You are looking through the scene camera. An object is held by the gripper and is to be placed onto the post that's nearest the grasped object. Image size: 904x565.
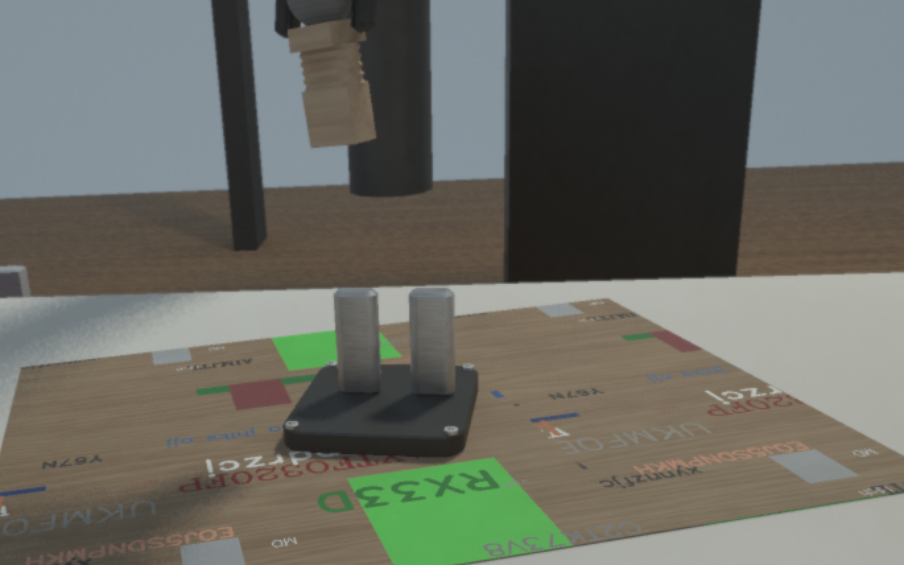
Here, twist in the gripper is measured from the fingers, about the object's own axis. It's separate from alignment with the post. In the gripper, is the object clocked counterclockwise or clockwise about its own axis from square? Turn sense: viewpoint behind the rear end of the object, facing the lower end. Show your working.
Across its lower end, its midline runs from (321, 145) to (366, 141)
Square in the fingers, that would run from (317, 146) to (369, 140)
So it's rolled about 14° clockwise
=> Clockwise

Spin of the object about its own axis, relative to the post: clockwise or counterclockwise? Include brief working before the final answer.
Across its lower end, its midline runs from (321, 145) to (366, 141)
Matched to the post, that would run from (314, 147) to (372, 139)
So it's rolled about 27° clockwise
=> Clockwise

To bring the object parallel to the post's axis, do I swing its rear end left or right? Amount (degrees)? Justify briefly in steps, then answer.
Lower end at (343, 143)
50 mm back along its center line: (324, 21)
If it were straight, that would be at (337, 20)
The difference has a component of 12.8 px left
At about 2.4 px/mm, that's 12.8 / 2.4 = 5.3 mm
Its rear end leans asin(5.3 / 50) = 6° that way, so its lower end points right
=> Right, 6°

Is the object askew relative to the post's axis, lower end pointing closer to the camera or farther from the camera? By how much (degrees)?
Closer, 1°

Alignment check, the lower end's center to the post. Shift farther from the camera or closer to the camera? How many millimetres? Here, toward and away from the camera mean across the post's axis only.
Hard to tell from this view: somewhere between 8.0 mm closer and 2.0 mm farther. I'd look again from closer, or from another side.

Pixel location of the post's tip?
(355, 289)

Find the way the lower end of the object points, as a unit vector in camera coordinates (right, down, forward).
[0.16, 0.93, 0.33]

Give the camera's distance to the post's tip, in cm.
45.5 cm

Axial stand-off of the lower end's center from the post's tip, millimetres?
65.5 mm

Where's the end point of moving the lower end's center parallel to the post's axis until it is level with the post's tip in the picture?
(350, 289)
